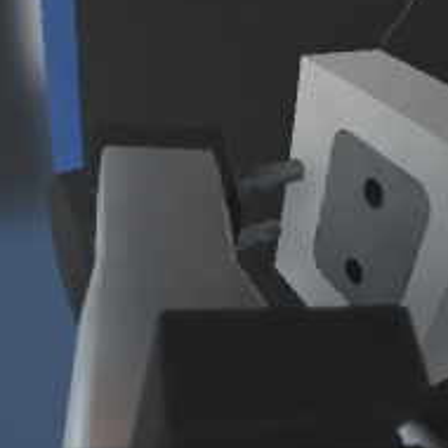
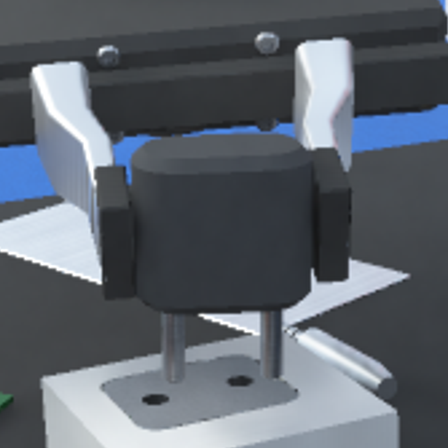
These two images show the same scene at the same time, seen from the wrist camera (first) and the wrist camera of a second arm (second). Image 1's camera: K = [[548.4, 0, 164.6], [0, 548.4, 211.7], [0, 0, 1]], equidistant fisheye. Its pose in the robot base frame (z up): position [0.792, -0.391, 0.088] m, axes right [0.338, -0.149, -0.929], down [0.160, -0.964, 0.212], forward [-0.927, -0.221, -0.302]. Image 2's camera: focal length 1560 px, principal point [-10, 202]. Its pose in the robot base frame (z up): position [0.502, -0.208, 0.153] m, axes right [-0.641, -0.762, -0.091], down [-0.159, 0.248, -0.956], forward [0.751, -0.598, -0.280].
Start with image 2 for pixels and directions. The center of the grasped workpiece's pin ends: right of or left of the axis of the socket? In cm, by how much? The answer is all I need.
Right, 0.5 cm
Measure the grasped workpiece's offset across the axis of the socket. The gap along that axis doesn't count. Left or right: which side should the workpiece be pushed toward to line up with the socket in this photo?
left
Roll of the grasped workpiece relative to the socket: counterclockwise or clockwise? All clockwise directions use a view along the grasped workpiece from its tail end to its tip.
Clockwise
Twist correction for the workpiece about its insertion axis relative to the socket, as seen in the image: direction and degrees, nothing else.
counterclockwise 18°
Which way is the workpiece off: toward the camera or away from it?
Toward the camera, 14 mm.
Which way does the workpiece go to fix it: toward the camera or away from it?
Away from the camera, 14 mm.
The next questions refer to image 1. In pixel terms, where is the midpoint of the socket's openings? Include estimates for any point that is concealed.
[363, 234]
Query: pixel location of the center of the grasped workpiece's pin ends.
[288, 200]
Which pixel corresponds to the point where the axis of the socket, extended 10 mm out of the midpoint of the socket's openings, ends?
[322, 246]
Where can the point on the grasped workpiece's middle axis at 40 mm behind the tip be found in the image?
[98, 250]
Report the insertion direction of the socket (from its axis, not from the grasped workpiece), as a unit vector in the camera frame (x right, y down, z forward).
[0.93, -0.21, 0.30]
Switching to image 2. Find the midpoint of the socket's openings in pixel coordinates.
[198, 390]
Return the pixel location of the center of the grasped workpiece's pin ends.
[222, 378]
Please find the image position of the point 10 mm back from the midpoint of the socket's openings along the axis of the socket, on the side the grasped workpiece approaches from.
[195, 345]
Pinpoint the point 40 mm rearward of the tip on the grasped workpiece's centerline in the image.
[221, 181]
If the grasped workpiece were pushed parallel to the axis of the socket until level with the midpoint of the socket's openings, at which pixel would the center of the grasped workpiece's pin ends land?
[224, 417]
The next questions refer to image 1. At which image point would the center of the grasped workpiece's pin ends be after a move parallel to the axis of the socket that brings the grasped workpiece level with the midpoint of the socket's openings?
[321, 192]
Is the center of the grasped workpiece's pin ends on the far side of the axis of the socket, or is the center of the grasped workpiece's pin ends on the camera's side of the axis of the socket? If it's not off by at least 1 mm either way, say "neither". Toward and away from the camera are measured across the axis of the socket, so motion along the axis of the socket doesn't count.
Far side
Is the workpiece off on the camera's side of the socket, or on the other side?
the other side
